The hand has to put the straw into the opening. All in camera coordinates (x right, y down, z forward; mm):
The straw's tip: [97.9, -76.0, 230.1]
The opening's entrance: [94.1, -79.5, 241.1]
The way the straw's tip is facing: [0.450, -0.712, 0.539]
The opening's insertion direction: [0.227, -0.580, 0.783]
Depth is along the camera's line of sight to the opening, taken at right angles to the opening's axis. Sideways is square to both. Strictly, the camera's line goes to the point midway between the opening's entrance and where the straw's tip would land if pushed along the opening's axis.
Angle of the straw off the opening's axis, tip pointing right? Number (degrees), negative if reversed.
19
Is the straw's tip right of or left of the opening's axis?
Right
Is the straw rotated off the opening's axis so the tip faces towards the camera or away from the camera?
Towards
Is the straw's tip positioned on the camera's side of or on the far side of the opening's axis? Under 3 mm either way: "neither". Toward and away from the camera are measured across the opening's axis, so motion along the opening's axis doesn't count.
neither
